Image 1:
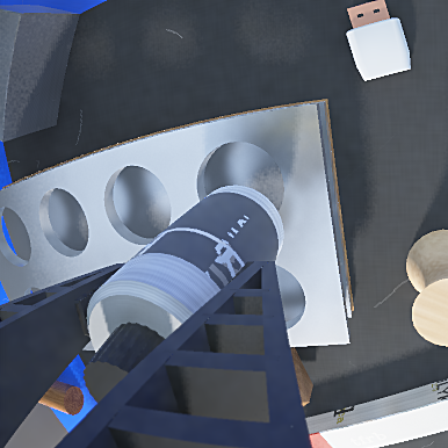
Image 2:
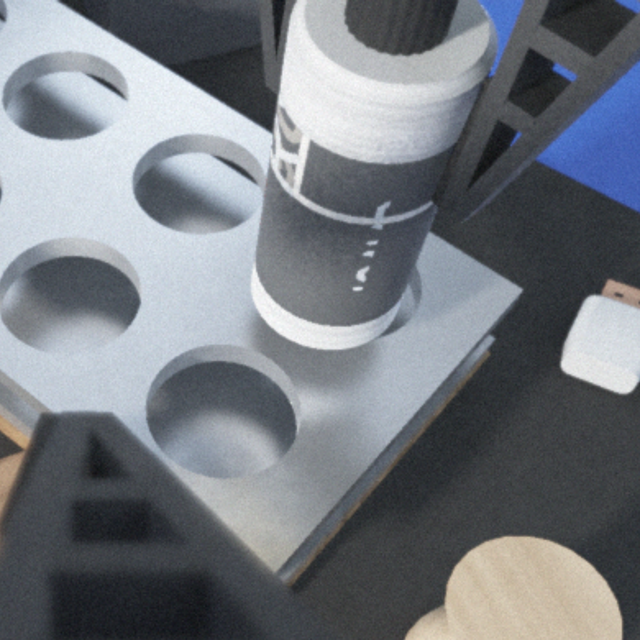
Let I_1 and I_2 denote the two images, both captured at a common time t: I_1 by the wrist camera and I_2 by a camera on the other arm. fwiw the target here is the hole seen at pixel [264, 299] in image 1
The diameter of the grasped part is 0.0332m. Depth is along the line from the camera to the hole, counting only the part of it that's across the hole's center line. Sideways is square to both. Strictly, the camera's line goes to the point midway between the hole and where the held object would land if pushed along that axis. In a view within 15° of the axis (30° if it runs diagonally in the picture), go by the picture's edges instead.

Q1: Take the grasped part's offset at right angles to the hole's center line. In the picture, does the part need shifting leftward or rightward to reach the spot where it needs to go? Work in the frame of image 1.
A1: It needs shifting rightward.
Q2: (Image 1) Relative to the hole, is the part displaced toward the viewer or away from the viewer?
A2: Toward the viewer
